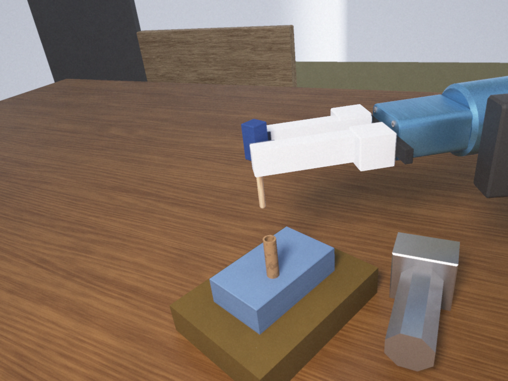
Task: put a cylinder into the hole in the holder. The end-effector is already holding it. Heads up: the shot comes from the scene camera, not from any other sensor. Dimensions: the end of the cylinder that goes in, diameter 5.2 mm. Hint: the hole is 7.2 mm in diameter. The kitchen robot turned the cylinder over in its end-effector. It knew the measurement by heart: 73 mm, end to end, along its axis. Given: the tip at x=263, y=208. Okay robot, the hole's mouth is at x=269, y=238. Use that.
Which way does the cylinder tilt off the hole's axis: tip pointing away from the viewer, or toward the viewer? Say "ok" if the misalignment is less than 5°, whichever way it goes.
ok
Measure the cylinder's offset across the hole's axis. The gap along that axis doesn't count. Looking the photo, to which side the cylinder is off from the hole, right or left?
Left
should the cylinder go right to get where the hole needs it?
yes
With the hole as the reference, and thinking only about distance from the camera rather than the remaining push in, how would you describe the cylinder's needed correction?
Closer to the camera
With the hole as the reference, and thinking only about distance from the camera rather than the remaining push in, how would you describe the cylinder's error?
Further from the camera than the target
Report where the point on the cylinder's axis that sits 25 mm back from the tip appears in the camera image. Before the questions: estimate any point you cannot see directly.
x=260, y=180
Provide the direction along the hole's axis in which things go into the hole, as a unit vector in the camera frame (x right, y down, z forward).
[0.10, 0.87, 0.48]
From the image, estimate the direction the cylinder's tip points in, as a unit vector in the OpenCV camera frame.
[0.10, 0.87, 0.48]
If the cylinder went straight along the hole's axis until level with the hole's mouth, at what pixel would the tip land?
x=263, y=210
